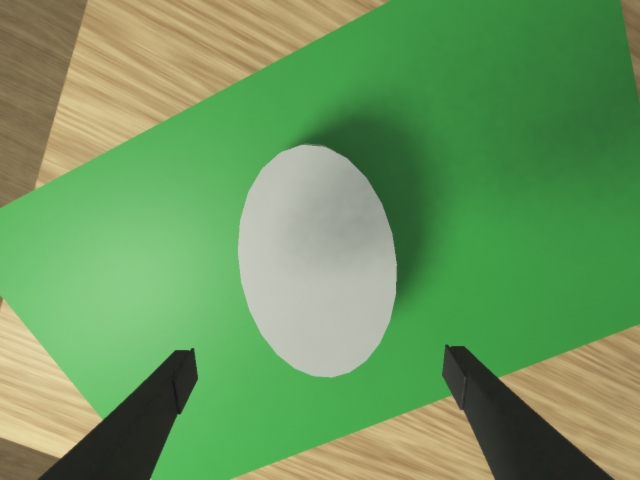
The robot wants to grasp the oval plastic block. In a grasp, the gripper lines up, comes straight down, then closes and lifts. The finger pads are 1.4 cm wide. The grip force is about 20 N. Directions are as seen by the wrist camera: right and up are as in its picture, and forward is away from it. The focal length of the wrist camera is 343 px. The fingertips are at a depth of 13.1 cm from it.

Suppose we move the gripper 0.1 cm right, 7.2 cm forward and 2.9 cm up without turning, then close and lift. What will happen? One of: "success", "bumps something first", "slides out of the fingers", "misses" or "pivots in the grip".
success
